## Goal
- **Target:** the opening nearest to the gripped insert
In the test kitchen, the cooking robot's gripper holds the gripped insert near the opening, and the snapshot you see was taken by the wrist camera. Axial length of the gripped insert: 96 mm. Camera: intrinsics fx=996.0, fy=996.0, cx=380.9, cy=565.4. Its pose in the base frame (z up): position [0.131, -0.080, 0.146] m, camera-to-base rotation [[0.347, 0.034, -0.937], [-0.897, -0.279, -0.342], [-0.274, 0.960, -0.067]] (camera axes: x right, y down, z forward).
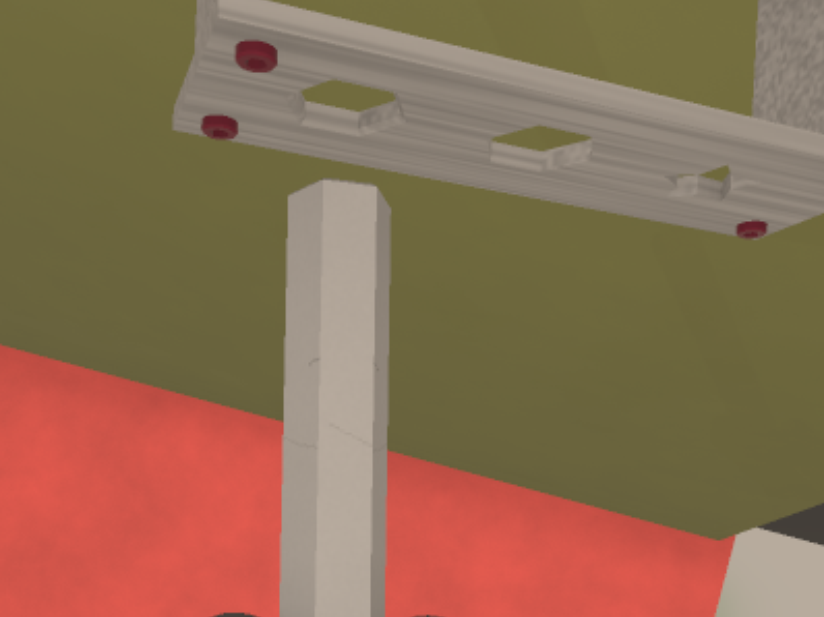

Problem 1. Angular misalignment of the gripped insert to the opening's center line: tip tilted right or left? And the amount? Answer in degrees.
left, 2 degrees

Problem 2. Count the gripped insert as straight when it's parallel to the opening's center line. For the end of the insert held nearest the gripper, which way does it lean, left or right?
right

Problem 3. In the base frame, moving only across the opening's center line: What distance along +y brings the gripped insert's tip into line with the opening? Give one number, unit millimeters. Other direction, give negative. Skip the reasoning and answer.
-0.4

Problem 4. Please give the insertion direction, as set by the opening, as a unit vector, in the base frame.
[0.00, 0.24, -0.97]

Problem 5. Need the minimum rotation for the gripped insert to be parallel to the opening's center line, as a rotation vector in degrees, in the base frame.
[0, -5, -1]

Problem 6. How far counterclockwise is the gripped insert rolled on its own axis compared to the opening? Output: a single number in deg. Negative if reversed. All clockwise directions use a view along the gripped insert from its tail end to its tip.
6

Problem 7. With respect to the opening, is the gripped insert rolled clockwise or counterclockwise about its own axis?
counterclockwise

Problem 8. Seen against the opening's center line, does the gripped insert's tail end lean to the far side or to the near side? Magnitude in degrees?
near side, 5 degrees

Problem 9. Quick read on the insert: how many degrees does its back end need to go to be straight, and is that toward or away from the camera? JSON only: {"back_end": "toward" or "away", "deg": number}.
{"back_end": "away", "deg": 5}

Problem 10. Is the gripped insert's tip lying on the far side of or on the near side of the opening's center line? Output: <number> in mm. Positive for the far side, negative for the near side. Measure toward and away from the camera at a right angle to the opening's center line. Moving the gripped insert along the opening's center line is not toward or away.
-0.2
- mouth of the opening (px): [346, 109]
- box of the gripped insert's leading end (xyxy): [294, 178, 385, 217]
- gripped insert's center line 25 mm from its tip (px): [336, 389]
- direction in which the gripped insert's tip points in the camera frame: [0.01, -1.00, 0.06]
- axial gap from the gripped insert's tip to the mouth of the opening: 11.5 mm
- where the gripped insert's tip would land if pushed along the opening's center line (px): [344, 108]
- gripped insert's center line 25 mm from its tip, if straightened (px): [331, 392]
